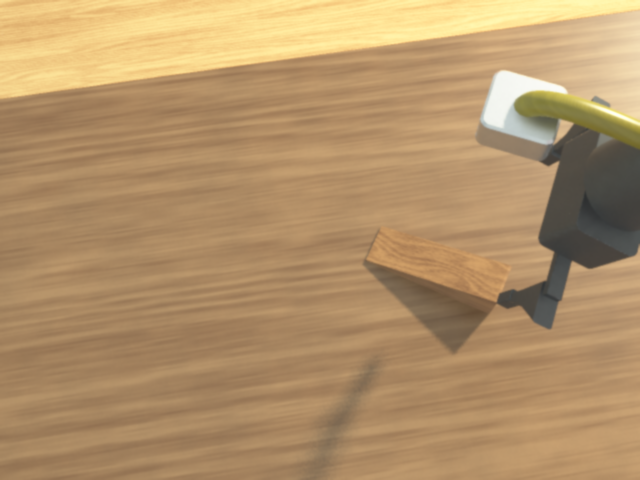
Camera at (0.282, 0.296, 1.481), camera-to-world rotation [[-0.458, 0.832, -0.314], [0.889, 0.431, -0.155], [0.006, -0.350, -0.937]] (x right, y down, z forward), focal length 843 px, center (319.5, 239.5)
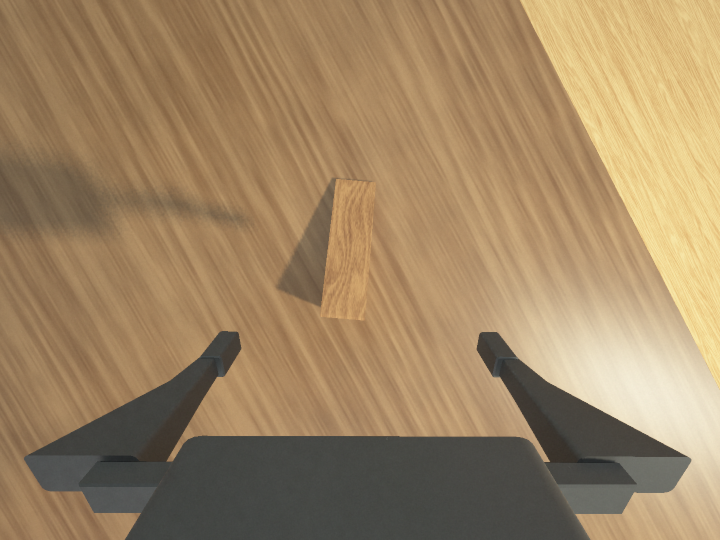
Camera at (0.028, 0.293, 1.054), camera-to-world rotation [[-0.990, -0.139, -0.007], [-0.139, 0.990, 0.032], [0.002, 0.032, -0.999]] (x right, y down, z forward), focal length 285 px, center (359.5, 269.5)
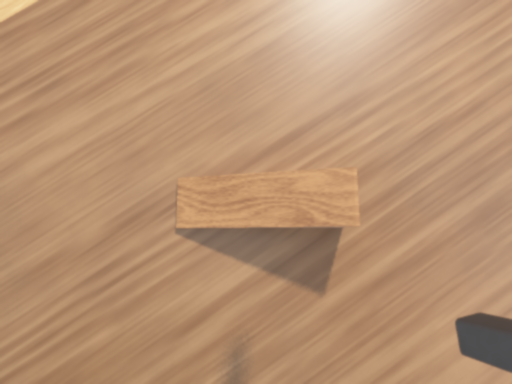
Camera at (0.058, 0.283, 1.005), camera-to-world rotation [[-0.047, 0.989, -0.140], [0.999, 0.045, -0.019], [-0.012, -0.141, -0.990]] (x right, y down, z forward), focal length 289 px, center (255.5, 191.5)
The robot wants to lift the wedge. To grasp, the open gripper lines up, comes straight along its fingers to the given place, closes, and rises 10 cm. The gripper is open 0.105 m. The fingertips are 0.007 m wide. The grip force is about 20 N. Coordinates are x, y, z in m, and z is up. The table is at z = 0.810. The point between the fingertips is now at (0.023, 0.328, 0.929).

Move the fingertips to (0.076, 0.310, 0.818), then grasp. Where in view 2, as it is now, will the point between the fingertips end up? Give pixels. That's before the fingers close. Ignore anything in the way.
(299, 272)

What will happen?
A finger hits the wedge on the way in.
